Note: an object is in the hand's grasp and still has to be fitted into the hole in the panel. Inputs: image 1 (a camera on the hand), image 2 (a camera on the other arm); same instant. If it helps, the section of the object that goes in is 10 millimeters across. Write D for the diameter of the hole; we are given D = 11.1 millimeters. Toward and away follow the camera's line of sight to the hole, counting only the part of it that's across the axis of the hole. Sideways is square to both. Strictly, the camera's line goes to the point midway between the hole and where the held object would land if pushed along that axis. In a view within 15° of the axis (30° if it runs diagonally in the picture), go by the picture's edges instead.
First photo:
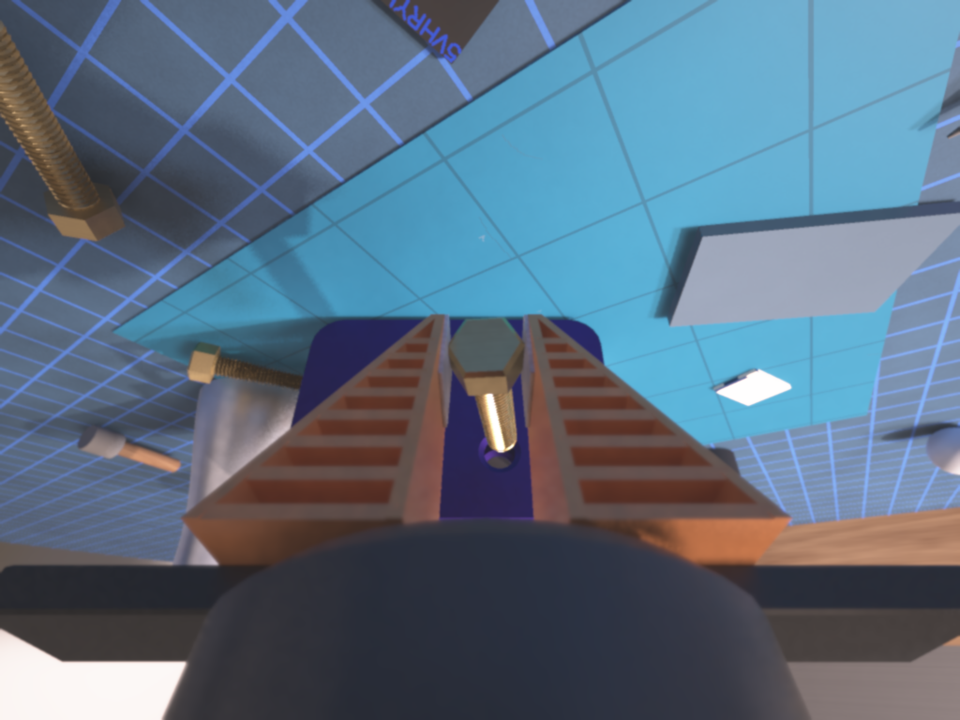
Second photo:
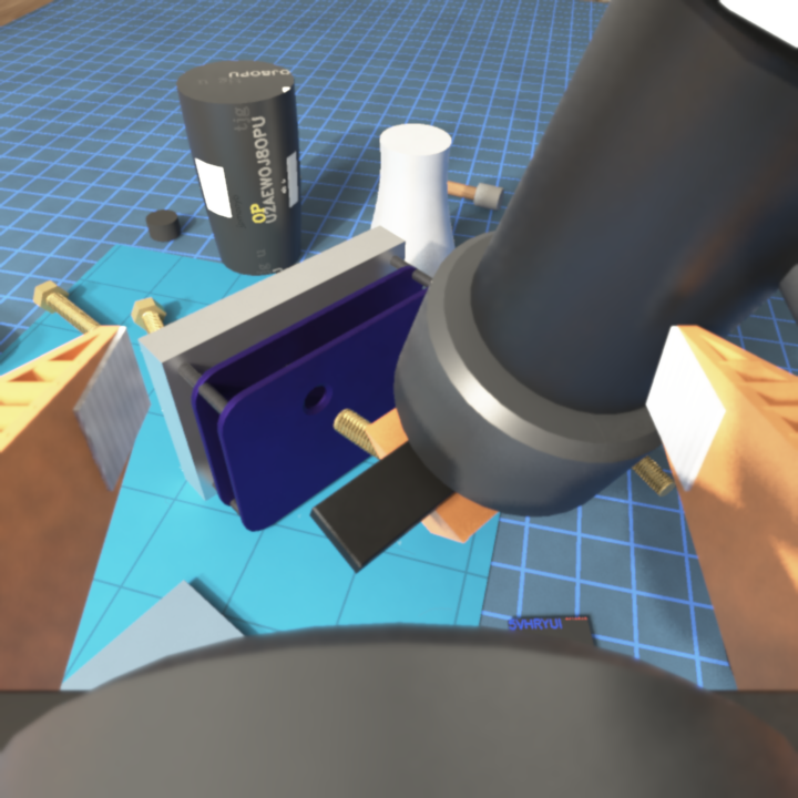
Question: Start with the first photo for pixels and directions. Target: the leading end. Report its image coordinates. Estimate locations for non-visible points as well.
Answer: (501, 437)
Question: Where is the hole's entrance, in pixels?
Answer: (499, 451)
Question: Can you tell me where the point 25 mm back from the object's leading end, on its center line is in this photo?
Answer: (495, 403)
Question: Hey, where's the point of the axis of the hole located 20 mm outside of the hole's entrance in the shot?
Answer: (501, 428)
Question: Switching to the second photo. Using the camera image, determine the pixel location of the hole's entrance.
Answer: (317, 399)
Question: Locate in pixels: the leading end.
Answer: (342, 419)
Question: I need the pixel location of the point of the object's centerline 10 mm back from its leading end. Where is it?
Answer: (361, 432)
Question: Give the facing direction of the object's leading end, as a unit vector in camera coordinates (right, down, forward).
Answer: [-0.76, -0.47, 0.45]
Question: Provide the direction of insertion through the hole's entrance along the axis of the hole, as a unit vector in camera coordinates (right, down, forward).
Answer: [-0.69, -0.53, 0.49]
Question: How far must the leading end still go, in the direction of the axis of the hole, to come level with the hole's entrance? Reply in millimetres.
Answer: 15.6 mm
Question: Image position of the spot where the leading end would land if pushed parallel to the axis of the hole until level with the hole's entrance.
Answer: (317, 397)
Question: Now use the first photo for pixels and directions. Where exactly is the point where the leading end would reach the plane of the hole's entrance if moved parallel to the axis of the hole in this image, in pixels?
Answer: (500, 454)
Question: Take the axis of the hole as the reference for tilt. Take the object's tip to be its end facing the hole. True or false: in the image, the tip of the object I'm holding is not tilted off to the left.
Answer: True
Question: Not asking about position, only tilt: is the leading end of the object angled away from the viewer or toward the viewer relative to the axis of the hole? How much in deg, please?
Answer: 1.4° away
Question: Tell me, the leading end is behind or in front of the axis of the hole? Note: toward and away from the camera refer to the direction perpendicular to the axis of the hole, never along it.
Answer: in front
